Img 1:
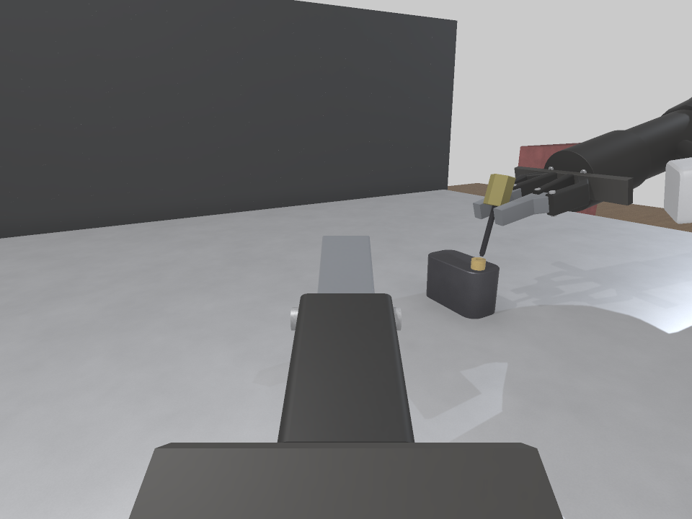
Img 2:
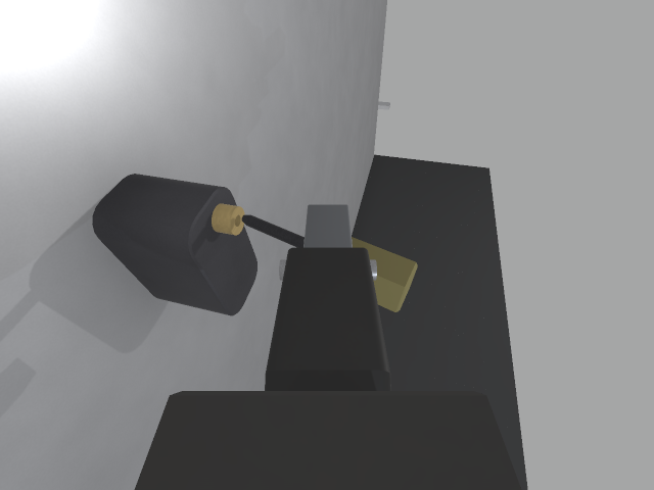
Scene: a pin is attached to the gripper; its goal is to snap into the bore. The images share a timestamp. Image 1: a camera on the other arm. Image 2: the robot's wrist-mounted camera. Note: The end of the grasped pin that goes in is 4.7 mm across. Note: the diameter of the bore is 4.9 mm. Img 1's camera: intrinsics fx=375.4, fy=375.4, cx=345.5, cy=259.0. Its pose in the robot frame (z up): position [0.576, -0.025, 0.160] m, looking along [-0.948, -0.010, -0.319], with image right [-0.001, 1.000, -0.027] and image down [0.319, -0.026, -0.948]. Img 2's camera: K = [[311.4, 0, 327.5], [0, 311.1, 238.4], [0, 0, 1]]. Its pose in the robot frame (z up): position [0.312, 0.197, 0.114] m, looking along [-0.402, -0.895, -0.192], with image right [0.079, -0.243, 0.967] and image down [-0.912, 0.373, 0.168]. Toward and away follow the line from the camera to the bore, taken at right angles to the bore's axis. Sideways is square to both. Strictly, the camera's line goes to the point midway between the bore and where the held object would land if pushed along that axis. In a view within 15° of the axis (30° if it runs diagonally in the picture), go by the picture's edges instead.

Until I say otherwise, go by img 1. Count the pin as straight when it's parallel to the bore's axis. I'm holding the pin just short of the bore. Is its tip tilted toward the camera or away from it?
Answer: Toward the camera.
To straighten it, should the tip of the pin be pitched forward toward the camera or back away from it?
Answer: The tip should be pitched back away from the camera.
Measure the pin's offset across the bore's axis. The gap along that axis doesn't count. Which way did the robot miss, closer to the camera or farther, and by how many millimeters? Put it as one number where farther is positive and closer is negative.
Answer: -1.6 mm
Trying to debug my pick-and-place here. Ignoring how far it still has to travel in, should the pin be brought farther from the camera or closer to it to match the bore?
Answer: Farther
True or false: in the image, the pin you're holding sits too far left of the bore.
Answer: False
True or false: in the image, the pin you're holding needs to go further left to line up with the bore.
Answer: True
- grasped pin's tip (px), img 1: (481, 256)
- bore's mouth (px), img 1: (478, 259)
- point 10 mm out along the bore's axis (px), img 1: (479, 248)
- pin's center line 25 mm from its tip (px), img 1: (489, 228)
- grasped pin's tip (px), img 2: (244, 218)
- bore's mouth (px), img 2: (237, 221)
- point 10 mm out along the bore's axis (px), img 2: (260, 224)
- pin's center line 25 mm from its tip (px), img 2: (295, 240)
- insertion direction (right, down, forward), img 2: [-0.97, -0.17, 0.19]
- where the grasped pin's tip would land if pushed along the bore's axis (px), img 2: (236, 216)
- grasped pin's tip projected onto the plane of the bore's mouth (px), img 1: (481, 260)
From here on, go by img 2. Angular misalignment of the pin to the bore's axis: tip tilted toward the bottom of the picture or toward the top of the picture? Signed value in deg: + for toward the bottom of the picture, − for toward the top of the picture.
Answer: -11
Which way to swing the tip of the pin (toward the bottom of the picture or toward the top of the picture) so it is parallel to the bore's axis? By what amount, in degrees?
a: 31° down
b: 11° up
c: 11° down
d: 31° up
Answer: c
